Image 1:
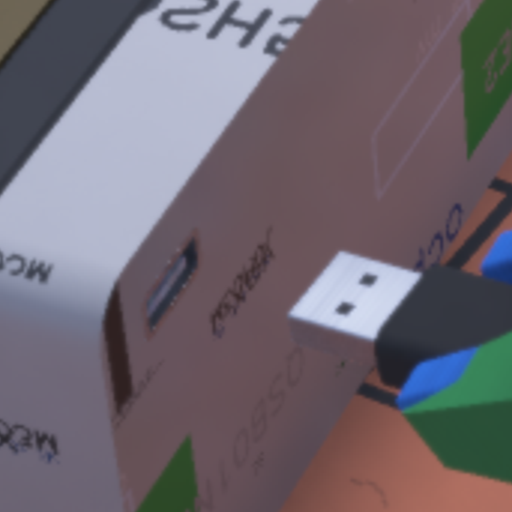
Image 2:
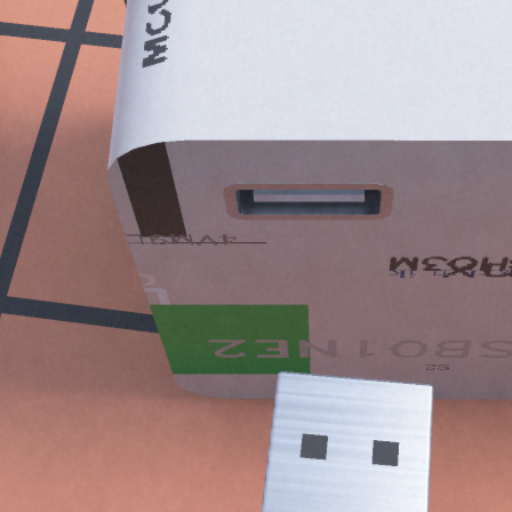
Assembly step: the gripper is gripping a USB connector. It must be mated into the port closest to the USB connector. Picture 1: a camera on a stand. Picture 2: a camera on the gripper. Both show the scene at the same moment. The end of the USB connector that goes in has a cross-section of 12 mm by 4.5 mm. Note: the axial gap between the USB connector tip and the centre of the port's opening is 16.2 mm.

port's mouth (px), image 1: (172, 283)
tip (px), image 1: (315, 296)
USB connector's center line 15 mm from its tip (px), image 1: (430, 329)
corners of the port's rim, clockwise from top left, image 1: (194, 234), (198, 265), (149, 333), (145, 303)
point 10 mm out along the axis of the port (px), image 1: (251, 305)
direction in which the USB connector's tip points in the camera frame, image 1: [-0.92, -0.26, 0.30]
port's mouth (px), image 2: (308, 201)
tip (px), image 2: (355, 387)
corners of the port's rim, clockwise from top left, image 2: (235, 189), (381, 189), (379, 214), (238, 214)
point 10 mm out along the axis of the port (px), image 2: (307, 313)
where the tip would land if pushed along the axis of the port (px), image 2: (352, 200)
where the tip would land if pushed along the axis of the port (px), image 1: (186, 261)
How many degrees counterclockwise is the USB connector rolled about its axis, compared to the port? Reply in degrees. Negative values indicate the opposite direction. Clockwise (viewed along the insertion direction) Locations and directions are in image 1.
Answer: 0
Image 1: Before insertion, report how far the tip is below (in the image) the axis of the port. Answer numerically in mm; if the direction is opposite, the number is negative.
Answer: -3
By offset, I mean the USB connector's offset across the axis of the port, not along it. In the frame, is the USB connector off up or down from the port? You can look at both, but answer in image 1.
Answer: up
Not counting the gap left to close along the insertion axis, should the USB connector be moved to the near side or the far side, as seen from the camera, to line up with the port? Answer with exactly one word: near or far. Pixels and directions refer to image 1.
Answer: near
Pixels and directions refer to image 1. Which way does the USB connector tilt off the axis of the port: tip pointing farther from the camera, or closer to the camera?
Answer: farther
